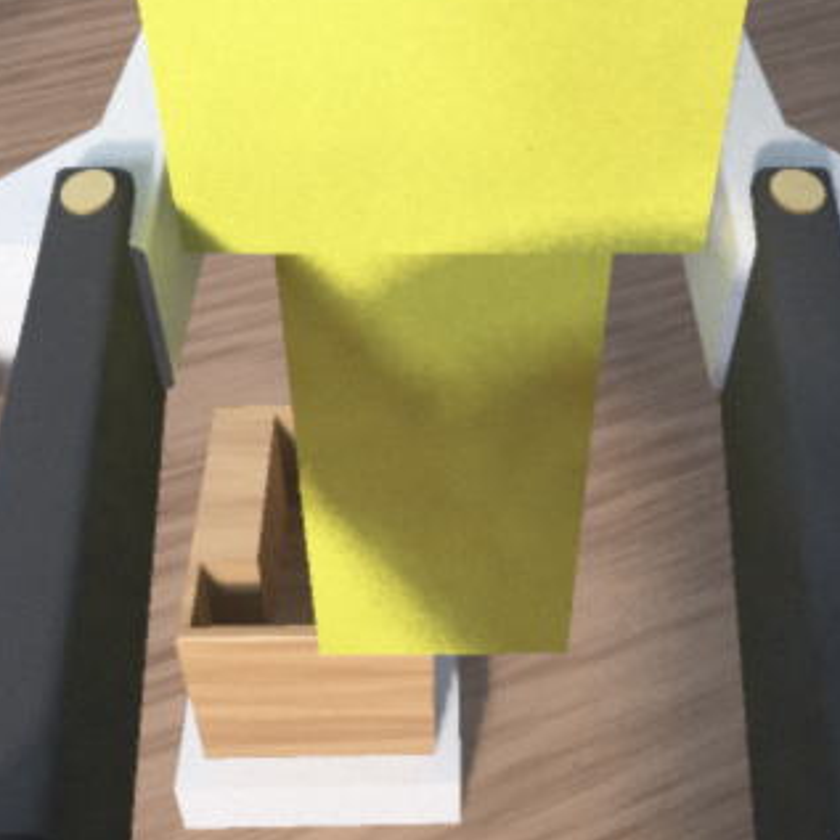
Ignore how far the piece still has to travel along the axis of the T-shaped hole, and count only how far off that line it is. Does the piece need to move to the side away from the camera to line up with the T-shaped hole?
Yes
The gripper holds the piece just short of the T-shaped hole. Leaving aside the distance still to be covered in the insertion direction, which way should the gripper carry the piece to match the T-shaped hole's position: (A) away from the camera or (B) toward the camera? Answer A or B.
A
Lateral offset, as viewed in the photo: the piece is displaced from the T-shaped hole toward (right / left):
Right
